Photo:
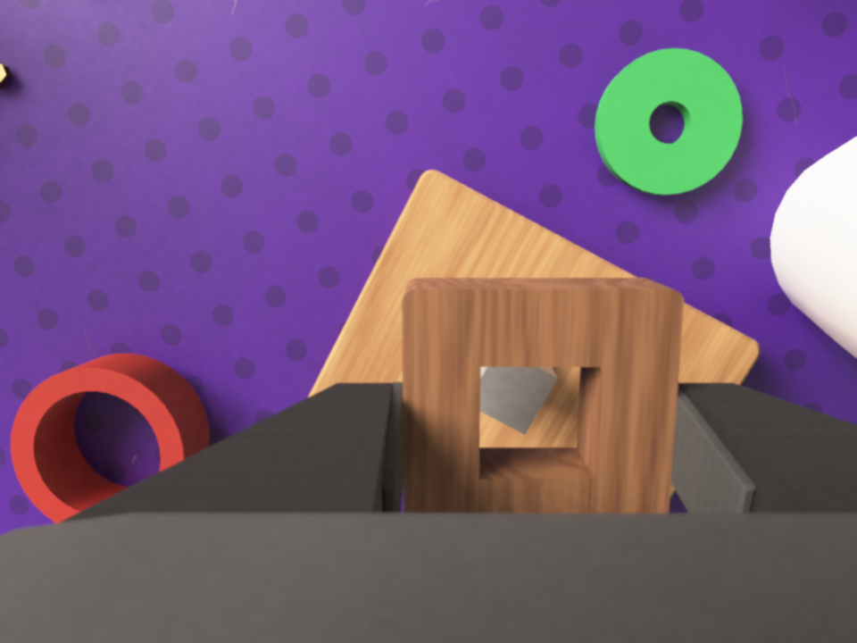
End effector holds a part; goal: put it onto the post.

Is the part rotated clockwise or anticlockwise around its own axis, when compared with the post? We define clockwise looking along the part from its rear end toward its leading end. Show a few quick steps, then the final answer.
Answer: Across its leading end, its midline runs from [405, 397] to [647, 397]
Matched to the post, that would run from [419, 343] to [630, 450]
So it's rolled about 28° anticlockwise
Answer: Anticlockwise

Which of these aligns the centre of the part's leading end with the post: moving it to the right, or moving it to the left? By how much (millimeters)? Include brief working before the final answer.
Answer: Leading end at [526, 397], post at [511, 391]
Gap along the axis ≈ 13.2 mm
Pushed straight on, it lands at [519, 376]
Its miss has a component of 7.0 px to the right
Scale that way ≈ 5.97 px/mm
Offset = 7.0 / 5.97 = 1.2 mm
Answer: Left, 1.2 mm

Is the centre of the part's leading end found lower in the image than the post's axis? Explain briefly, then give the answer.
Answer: Leading end at [526, 397], post at [511, 391]
Gap along the axis ≈ 13.2 mm
Pushed straight on, it lands at [519, 376]
Its miss has a component of 14.3 px toward the top of the picture
Scale that way ≈ 5.79 px/mm
Offset = 14.3 / 5.79 = 2.5 mm
Answer: No

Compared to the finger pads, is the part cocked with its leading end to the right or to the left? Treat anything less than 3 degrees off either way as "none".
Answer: none

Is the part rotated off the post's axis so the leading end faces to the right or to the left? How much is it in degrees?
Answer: Left, 3 degrees

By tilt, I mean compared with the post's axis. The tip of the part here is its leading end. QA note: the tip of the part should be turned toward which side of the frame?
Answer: Right

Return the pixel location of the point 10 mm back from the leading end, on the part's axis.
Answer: [537, 420]

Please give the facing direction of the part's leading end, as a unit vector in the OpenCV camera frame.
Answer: [0.00, -0.19, 0.98]

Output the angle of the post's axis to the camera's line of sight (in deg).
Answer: 15 degrees

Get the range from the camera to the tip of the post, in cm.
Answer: 11.6 cm

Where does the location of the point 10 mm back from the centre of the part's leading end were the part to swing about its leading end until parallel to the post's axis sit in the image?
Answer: [533, 417]

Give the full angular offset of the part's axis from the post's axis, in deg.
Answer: 4 degrees
